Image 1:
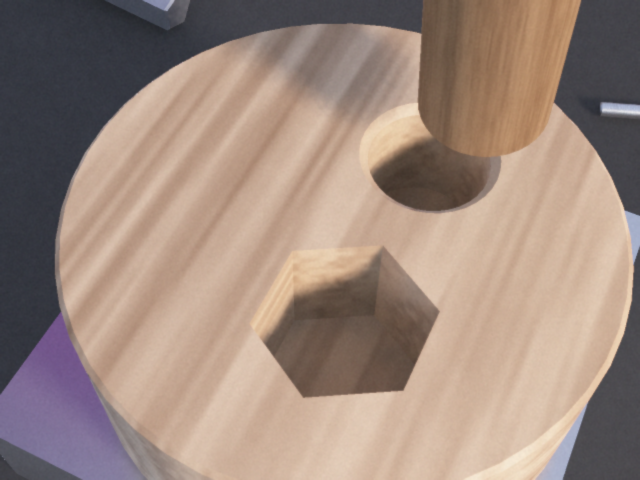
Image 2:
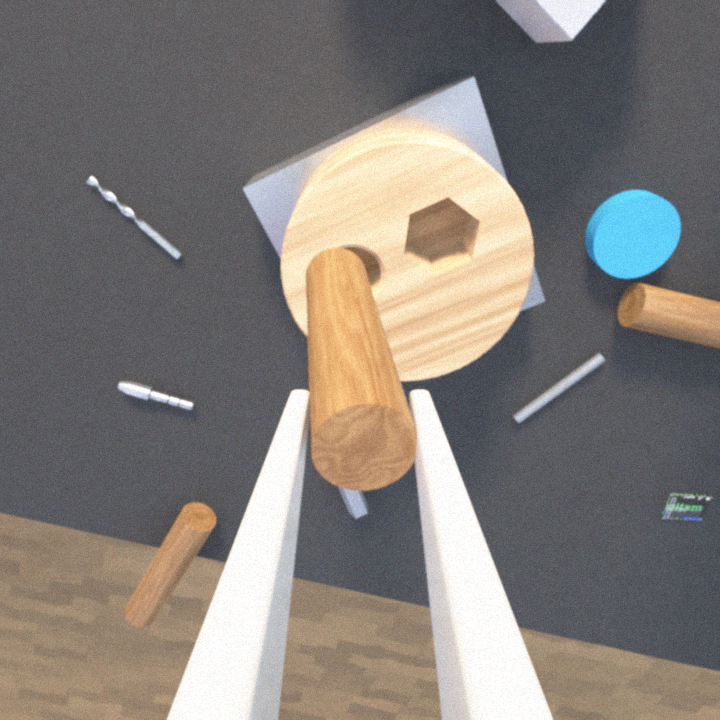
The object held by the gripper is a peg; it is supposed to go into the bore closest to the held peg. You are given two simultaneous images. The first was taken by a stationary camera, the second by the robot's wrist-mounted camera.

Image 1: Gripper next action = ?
Swing the peg's tail end 3.0° right and 4.7° to the far side, pivoting on its tip. Shift the peg 8.9 mm left and 2.5 mm to the near side. Then slide it straight in.
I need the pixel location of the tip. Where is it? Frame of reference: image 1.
(483, 102)
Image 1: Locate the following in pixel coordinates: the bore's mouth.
(430, 155)
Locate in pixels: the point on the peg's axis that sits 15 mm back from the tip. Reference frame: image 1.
(491, 53)
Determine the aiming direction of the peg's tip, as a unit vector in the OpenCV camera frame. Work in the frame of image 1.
[0.06, 0.49, 0.87]
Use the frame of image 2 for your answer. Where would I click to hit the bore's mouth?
(352, 276)
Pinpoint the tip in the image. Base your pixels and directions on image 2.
(335, 277)
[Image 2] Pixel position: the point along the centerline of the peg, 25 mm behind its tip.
(339, 298)
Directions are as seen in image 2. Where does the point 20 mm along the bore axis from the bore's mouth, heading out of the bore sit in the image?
(352, 291)
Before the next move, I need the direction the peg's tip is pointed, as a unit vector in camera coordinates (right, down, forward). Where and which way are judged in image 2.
[-0.10, -0.47, 0.88]
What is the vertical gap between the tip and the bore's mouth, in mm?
17.0
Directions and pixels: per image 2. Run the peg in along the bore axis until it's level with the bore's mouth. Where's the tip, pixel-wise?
(337, 264)
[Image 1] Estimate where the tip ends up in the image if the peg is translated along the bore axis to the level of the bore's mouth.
(471, 154)
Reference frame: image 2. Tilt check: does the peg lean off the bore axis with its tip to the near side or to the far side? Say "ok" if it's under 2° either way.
ok
